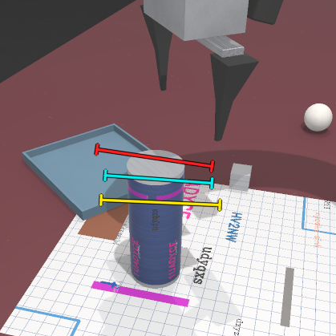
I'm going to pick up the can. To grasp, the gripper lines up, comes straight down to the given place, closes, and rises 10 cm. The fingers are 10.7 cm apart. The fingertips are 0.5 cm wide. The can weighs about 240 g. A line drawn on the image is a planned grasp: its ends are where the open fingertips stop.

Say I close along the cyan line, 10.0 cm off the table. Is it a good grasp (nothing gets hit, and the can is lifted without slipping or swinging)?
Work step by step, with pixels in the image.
Open fingertips: (105, 175) and (211, 183)
Way in: clear.
The fingers overlap it by 3.4 cm from their tips.
They meet a corner or a slope.
That's too steep for friction to hold.
Answer: No
